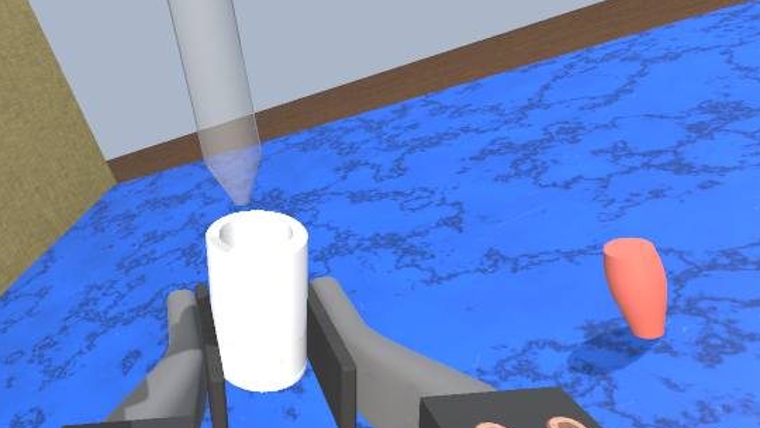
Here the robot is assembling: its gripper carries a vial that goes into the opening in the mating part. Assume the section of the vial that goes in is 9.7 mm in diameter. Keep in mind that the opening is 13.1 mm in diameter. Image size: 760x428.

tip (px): [242, 202]
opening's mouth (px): [255, 232]
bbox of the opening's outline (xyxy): [218, 215, 293, 251]
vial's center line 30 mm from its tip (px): [206, 31]
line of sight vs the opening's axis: 60.8°
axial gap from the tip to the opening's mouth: 6 mm
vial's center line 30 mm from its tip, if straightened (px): [234, 27]
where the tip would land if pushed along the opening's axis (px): [243, 232]
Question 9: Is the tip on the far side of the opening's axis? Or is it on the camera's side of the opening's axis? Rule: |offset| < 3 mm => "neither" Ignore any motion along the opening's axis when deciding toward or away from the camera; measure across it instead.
neither
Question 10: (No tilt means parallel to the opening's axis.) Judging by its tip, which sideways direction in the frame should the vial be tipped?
Left
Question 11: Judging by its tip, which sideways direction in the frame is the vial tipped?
Right
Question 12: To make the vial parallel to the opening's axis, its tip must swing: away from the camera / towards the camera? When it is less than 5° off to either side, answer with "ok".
ok
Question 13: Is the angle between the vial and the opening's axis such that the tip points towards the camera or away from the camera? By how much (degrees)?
towards, 0.5°
